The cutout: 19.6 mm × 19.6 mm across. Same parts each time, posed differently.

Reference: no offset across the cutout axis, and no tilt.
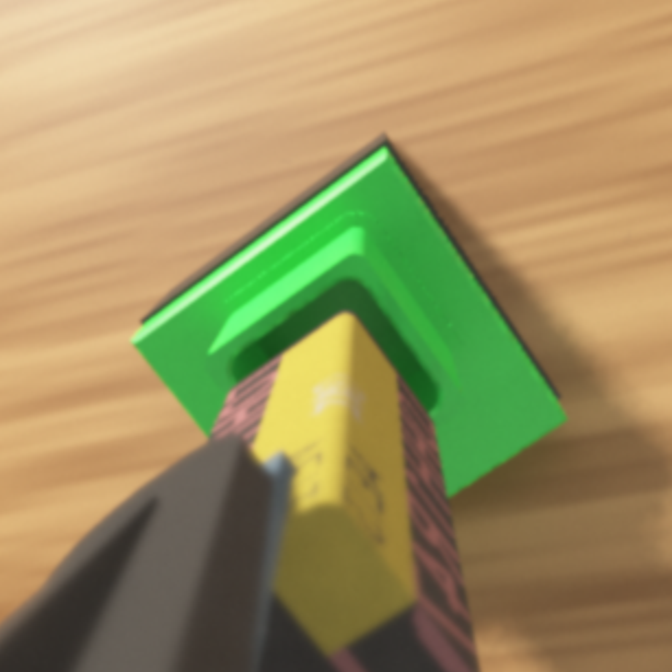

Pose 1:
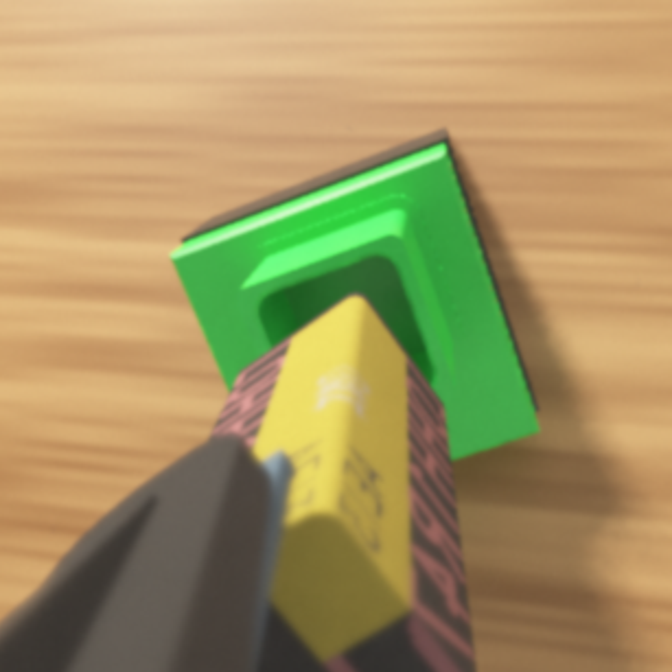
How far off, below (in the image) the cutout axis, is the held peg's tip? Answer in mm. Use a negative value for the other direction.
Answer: -1.2
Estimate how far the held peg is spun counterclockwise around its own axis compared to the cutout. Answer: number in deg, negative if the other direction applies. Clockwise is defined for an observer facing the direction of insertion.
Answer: +15
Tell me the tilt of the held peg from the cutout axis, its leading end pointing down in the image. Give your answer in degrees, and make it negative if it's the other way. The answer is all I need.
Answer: -1
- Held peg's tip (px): (341, 394)
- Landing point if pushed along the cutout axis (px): (358, 336)

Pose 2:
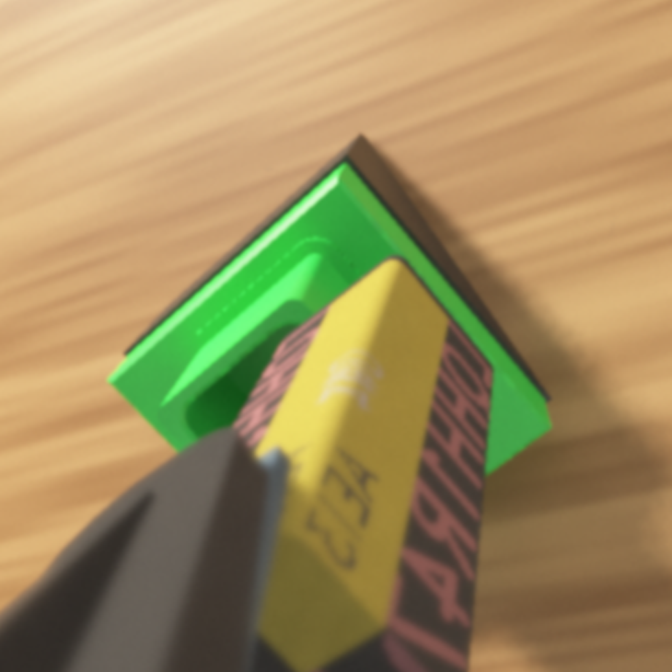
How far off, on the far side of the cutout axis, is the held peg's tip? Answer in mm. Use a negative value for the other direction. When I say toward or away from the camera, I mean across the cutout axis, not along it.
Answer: -14.8
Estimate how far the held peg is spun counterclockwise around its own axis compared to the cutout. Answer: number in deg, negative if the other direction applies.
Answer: -1
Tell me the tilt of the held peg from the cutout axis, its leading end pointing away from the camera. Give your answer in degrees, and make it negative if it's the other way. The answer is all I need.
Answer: -5
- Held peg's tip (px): (387, 358)
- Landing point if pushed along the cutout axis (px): (391, 333)

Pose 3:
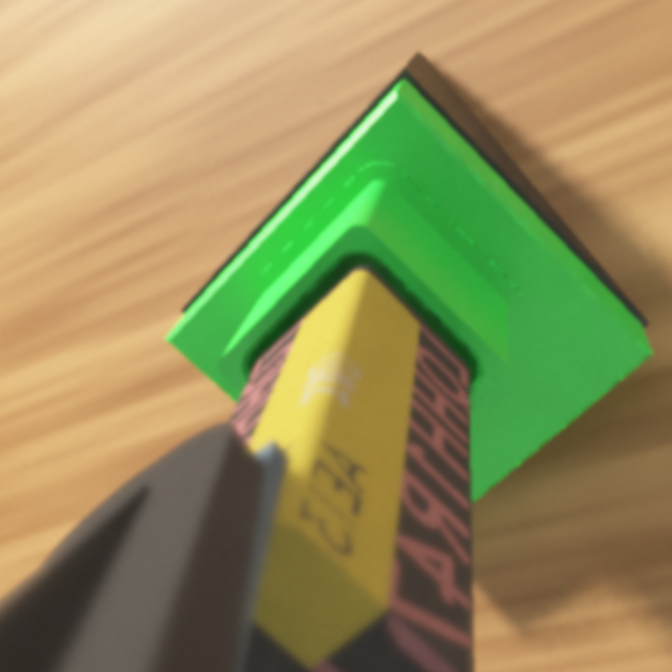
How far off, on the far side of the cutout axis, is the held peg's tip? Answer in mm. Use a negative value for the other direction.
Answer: -0.3
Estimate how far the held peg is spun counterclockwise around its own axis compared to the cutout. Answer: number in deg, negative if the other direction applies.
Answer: -2
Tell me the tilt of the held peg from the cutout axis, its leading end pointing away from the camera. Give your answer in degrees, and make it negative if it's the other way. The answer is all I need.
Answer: 0
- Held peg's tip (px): (362, 369)
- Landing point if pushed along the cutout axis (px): (363, 367)

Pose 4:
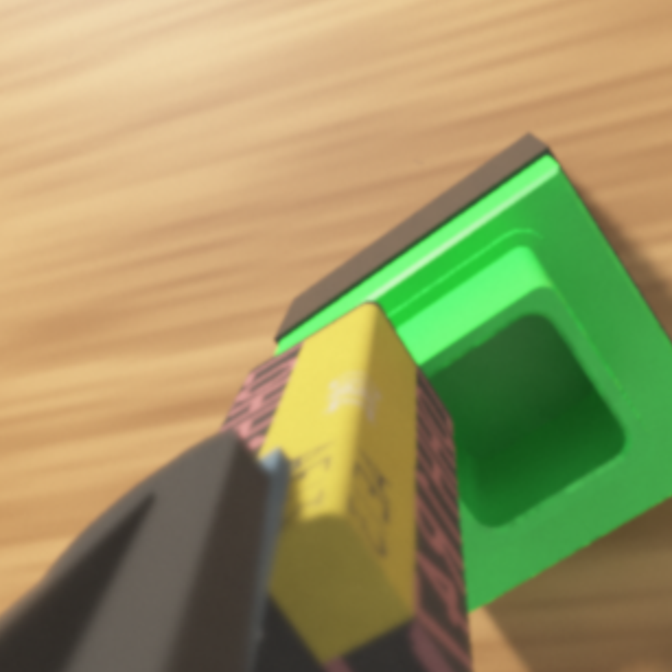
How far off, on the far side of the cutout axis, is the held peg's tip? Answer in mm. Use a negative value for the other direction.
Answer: -3.9
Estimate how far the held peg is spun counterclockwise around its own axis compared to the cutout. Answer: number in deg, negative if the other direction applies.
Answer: -3
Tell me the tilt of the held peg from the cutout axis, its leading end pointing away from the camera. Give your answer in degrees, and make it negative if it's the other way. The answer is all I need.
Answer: 0
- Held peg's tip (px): (349, 400)
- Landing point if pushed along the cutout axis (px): (350, 398)

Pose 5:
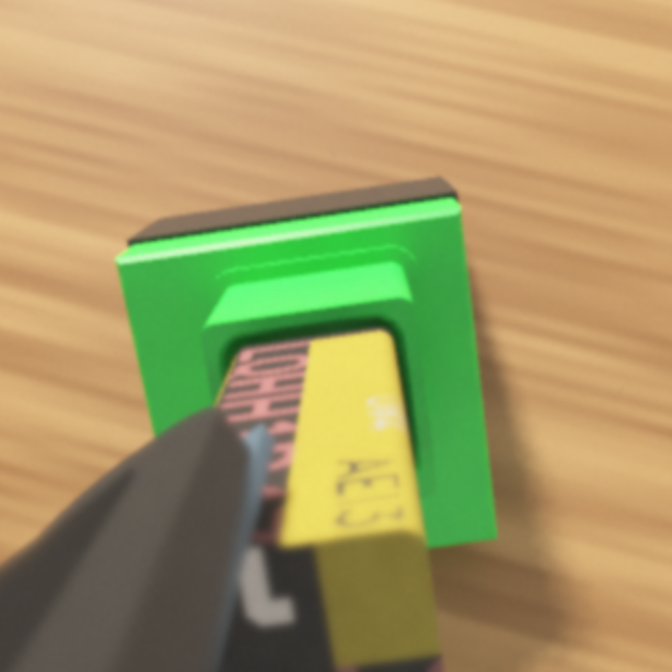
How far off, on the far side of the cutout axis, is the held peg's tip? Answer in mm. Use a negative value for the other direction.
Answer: -0.4
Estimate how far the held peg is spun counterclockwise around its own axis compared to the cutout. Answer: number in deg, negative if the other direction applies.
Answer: 0
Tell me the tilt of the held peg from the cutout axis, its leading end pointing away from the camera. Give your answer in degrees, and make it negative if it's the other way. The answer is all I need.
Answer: 0
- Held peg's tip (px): (324, 412)
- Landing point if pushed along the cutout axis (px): (324, 410)

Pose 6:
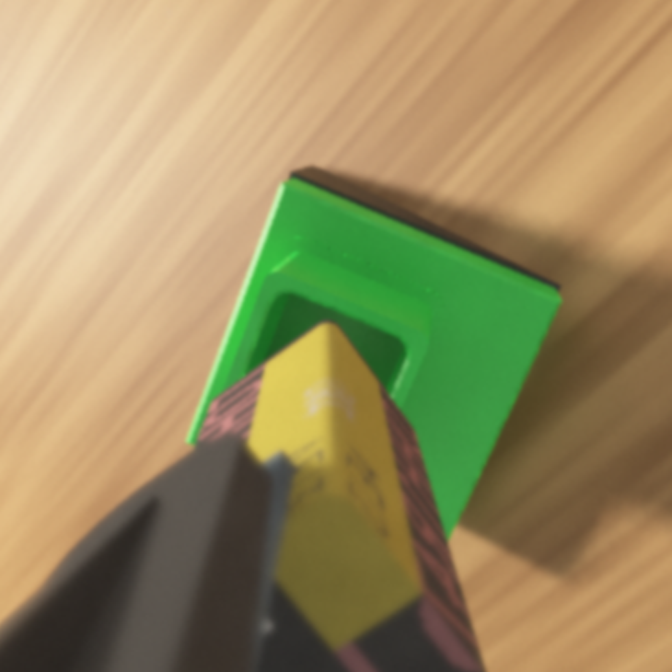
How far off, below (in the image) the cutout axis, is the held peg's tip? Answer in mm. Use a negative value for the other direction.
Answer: -1.9
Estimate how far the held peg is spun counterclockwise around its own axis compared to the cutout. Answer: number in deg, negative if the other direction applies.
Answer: -32
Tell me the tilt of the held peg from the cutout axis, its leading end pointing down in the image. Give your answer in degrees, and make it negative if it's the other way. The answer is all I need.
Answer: 0
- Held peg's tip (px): (313, 421)
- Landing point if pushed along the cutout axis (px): (338, 368)

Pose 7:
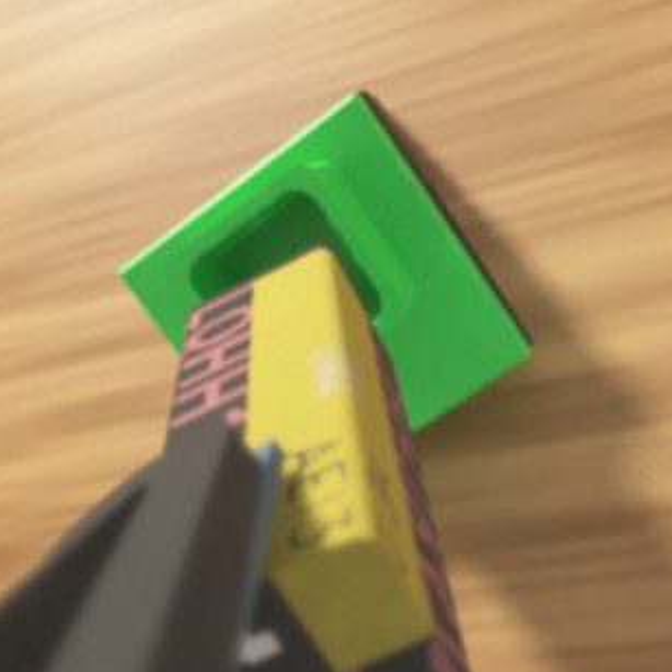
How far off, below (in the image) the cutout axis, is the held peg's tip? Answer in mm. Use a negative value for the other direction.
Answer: +2.8
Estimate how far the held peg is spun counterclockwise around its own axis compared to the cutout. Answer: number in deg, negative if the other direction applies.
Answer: -9
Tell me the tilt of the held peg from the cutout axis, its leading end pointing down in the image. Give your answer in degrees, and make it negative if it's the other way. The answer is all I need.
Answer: -13
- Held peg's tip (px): (293, 343)
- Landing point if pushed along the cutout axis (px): (322, 312)
